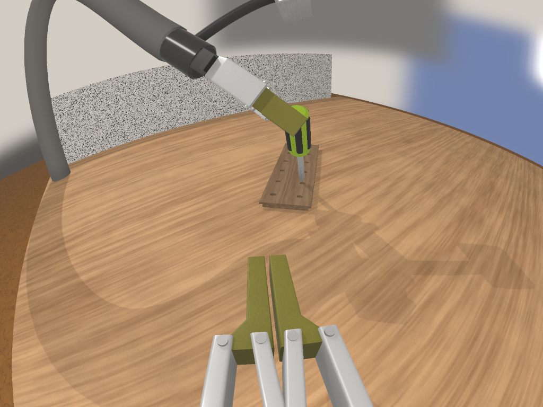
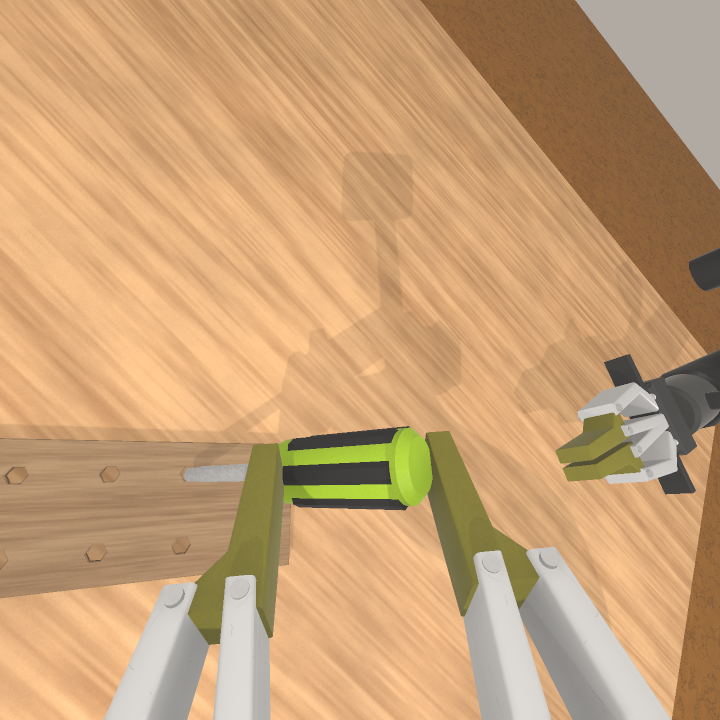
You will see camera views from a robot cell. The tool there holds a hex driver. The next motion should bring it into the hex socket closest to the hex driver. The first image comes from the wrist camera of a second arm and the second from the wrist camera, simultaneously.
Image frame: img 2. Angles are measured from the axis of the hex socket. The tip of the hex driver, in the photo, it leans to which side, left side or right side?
left
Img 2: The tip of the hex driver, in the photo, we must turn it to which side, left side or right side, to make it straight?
right
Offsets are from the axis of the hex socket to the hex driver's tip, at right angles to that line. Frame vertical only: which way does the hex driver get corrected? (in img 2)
Toward the top
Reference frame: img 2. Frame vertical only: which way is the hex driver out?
Toward the bottom
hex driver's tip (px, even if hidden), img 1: [302, 179]
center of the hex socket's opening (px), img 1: [302, 183]
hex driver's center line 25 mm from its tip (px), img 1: [301, 168]
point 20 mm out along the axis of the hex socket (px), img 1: [303, 169]
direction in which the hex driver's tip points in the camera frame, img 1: [0.15, 0.43, 0.89]
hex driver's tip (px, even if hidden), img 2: [189, 474]
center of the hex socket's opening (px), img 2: [189, 473]
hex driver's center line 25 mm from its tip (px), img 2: [223, 473]
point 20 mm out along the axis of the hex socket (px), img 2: [191, 471]
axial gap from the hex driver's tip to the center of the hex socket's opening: 6.0 mm
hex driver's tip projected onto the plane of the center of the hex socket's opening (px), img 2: [189, 475]
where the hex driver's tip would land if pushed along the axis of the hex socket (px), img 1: [301, 182]
